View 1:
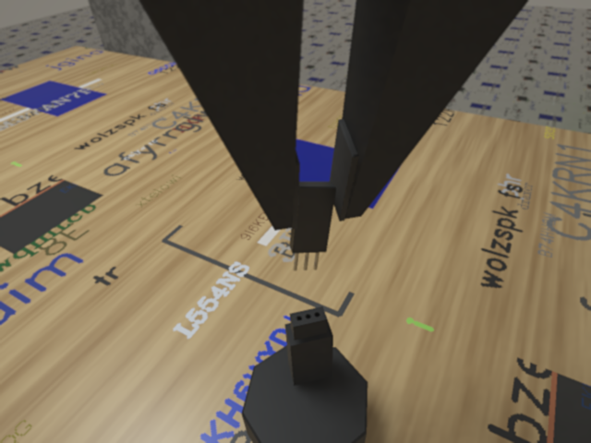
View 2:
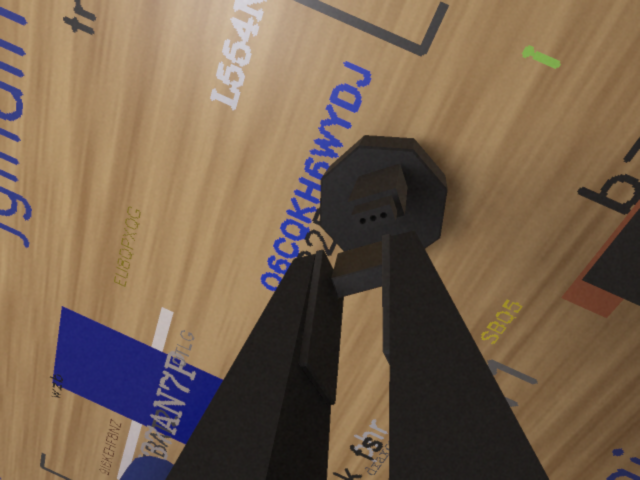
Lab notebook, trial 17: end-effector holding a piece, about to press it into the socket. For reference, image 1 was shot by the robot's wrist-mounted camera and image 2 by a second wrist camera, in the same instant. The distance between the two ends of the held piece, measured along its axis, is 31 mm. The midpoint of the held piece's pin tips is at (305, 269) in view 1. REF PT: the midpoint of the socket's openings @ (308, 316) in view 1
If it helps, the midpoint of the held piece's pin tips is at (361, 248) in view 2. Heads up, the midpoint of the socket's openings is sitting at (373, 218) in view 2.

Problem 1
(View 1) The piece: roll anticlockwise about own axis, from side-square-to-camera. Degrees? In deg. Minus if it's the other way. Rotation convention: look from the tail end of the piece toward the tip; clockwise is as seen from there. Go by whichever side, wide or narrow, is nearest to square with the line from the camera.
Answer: +17
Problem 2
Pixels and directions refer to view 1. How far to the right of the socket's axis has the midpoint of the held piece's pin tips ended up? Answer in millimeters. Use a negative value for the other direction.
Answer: -1
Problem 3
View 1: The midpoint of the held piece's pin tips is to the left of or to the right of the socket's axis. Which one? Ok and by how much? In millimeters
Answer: Left, 1 mm
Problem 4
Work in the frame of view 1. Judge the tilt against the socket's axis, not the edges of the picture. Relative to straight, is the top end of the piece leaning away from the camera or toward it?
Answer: It leans 13 degrees away from the camera.
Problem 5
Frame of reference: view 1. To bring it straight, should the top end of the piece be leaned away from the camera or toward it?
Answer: Lean it 13 degrees toward the camera.
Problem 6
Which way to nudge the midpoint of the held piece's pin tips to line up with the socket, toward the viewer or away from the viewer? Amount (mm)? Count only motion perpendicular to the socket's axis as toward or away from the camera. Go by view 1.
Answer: Toward, 1 mm
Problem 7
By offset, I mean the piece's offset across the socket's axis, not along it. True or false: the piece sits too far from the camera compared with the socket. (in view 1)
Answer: True
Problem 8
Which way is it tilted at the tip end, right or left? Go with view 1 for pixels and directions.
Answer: left
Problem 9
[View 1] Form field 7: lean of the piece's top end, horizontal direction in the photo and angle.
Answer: Right, 8°
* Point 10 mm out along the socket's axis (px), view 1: (307, 299)
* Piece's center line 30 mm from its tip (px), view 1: (315, 187)
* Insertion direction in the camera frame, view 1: [0.04, 0.76, 0.65]
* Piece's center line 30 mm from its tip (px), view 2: (361, 279)
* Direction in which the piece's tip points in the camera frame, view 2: [0.09, -0.19, 0.98]
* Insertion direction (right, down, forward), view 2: [0.20, -0.41, 0.89]
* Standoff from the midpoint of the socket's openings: 25 mm
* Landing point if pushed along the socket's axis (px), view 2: (371, 215)
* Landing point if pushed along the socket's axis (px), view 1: (306, 314)
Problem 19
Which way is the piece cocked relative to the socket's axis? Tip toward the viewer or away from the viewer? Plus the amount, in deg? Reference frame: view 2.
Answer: Away, 14°
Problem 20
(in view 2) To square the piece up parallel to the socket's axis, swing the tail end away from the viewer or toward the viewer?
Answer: Away
